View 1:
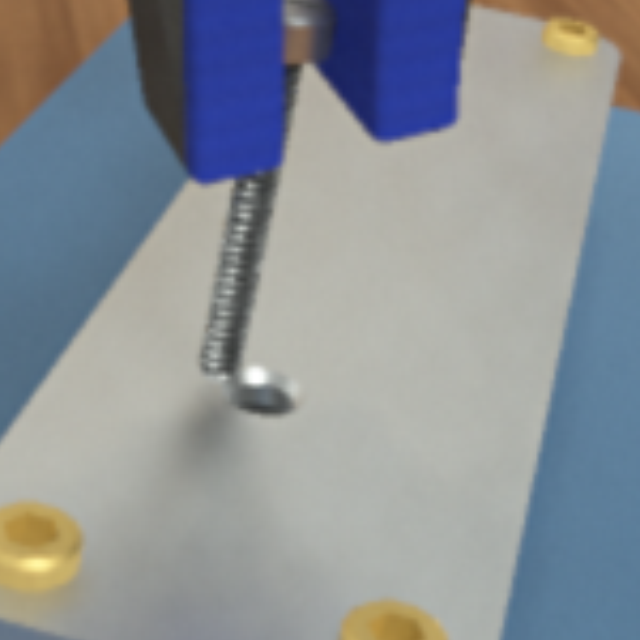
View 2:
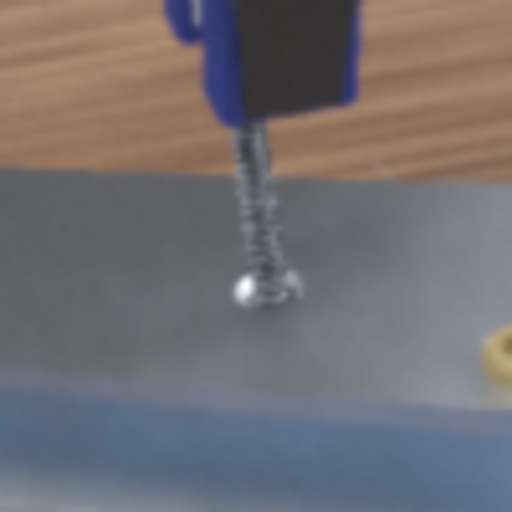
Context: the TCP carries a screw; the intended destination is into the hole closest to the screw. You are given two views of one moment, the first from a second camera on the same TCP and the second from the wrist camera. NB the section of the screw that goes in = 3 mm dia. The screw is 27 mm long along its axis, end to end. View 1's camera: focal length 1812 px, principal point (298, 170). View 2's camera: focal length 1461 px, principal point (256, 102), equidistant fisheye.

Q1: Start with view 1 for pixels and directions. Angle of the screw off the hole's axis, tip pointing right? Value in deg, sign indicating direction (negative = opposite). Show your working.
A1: Tip at (219, 371)
20 mm back along its center line: (272, 99)
If it were straight, that would be at (262, 93)
The difference has a component of 11.0 px right
At about 16.46 px/mm, that's 11.0 / 16.46 = 0.7 mm
Its upper end leans asin(0.7 / 20) = 2° that way, so its tip points left
So: -2

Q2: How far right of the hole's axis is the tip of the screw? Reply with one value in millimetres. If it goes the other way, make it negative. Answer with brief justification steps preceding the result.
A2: Tip at (219, 371), hole at (263, 392)
Gap along the axis ≈ 1.5 mm
Pushed straight in, it lands at (215, 390)
Its miss has a component of 47.3 px left
Scale that way ≈ 15.12 px/mm
Offset = 47.3 / 15.12 = 3.1 mm
So: -3.1

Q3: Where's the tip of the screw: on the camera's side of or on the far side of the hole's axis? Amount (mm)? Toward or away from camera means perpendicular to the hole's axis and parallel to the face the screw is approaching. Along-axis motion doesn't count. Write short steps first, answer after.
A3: View 1: tip at (219, 371), hole at (263, 392)
View 2: tip at (270, 294), hole at (270, 288)
Let g be the gap along the axis, d the offset away from view 1's camera, and s the offset to the right in view 1
s ≈ -3.1 mm
In view 1 it looks 0.9 mm out along the axis: 0.85 g + 0.53 d + 0.01 s = 0.9
In view 2 it looks -0.1 mm across the axis (right is positive): -0.97 d + 0.25 s = -0.1
Solving: g = 1.5 mm, d = -0.7 mm
So: 0.7 mm to the camera's side

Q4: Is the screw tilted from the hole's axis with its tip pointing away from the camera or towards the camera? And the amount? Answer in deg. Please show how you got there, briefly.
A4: Tip at (219, 371)
20 mm back along its center line: (272, 99)
If it were straight, that would be at (262, 93)
The difference has a component of 4.2 px towards the camera
At about 6.41 px/mm, that's 4.2 / 6.41 = 0.7 mm
Its upper end leans asin(0.7 / 20) = 2° that way, so its tip points away from the camera
So: 2° away
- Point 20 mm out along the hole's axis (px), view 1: (310, 119)
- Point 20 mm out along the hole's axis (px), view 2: (231, 68)
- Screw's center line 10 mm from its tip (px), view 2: (255, 183)
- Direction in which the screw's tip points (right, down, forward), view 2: [0.11, 0.91, 0.40]
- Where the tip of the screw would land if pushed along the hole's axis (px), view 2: (272, 310)

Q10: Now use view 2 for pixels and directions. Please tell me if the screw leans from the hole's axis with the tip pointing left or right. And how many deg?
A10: 2° left
